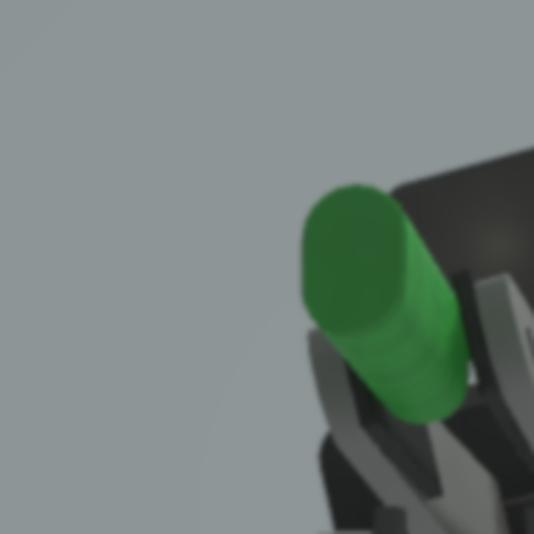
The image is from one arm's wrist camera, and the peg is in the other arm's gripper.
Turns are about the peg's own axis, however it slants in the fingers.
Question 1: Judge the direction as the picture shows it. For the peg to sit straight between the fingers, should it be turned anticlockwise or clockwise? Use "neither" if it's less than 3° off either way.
Anticlockwise
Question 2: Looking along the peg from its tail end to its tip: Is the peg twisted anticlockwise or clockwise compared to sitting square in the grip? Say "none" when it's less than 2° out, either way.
Anticlockwise
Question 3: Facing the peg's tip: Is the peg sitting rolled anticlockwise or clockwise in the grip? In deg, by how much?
Clockwise, 14°
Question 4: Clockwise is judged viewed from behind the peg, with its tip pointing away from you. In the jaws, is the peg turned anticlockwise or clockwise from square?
Anticlockwise
